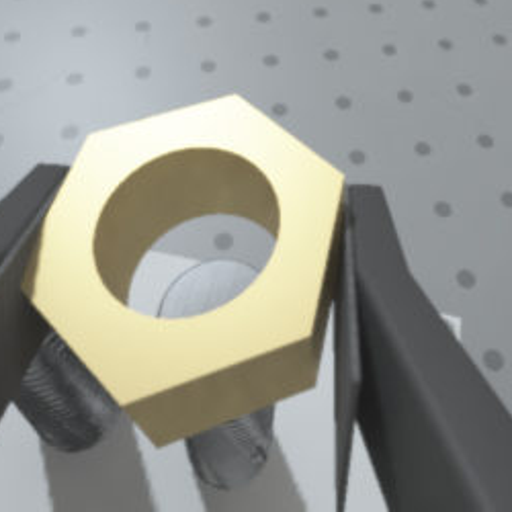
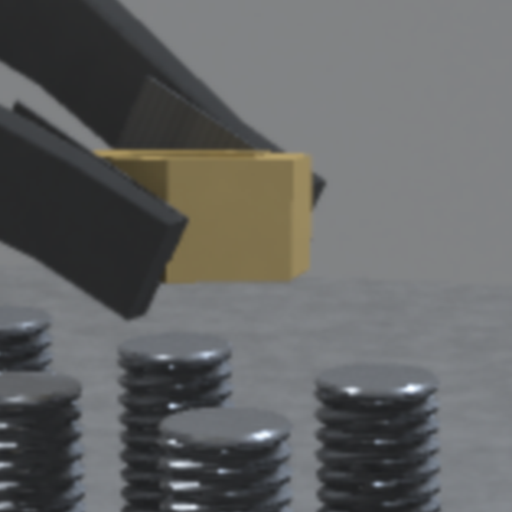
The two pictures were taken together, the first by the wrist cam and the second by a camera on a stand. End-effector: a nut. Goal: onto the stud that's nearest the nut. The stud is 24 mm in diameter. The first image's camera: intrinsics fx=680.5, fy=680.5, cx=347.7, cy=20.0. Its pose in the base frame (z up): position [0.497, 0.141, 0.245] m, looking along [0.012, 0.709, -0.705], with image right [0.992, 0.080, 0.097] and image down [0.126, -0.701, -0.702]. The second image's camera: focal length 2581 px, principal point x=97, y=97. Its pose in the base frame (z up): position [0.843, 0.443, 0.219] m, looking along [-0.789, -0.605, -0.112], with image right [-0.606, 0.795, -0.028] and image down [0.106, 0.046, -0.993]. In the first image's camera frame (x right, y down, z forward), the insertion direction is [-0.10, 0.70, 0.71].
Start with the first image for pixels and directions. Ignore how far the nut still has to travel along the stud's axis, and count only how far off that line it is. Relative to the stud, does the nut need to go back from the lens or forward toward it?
Back from the lens, 6 mm.
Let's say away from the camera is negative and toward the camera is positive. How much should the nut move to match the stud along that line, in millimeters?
-6 mm
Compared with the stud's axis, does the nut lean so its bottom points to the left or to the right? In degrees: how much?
Right, 5.5°
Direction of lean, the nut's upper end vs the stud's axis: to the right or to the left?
Left
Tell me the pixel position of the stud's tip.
x=218, y=315
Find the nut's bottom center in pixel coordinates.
x=209, y=287
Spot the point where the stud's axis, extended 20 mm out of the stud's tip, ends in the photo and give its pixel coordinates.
x=214, y=268
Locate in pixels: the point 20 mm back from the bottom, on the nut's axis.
x=188, y=225
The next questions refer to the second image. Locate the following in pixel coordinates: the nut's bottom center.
x=191, y=271
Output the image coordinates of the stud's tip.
x=225, y=421
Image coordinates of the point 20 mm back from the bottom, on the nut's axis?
x=192, y=157
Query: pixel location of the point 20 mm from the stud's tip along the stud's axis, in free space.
x=222, y=308
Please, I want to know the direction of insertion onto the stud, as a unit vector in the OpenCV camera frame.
[0.03, 0.99, 0.11]
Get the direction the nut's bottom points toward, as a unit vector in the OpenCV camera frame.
[-0.01, 1.00, 0.02]
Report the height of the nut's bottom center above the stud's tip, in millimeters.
26 mm
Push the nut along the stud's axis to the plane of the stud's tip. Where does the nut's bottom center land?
x=194, y=418
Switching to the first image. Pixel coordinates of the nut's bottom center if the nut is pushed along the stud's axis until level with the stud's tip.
x=216, y=347
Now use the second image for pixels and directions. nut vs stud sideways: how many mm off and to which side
5 mm, left
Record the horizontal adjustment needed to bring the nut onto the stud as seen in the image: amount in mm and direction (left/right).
5 mm right
